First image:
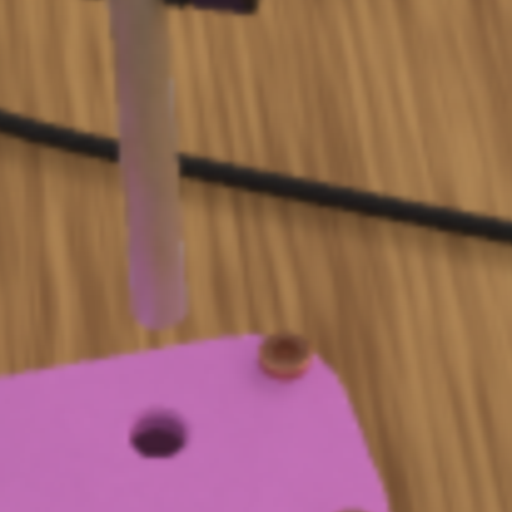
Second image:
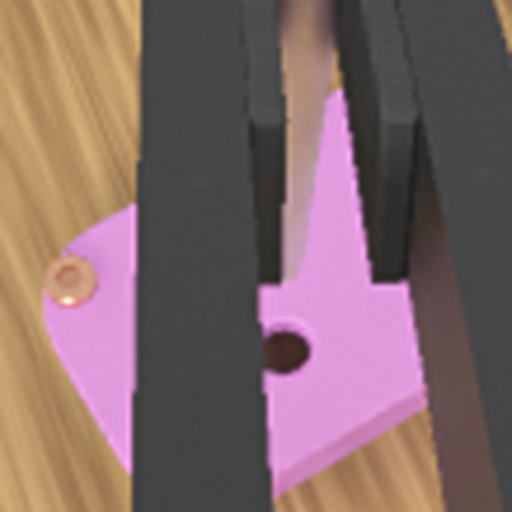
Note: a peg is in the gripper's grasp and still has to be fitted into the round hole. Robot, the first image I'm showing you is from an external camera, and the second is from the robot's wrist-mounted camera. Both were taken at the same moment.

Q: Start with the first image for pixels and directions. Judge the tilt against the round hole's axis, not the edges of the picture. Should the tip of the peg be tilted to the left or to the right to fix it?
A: The tip should be tilted to the left.
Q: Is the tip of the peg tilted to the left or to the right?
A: The tip is tilted to the right.
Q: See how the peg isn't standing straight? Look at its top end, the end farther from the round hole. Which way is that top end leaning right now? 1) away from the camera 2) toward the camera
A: 1
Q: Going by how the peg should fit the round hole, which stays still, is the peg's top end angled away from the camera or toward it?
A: The top end is angled 3 degrees away from the camera.
